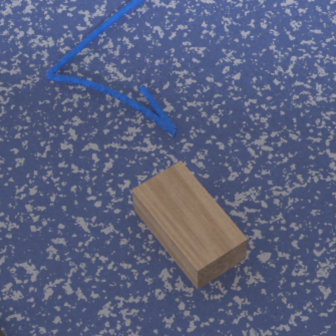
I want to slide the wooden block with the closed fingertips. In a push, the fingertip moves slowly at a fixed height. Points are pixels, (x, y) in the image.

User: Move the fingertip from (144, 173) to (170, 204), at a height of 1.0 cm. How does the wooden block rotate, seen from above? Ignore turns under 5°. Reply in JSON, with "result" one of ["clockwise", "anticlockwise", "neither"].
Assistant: {"result": "neither"}
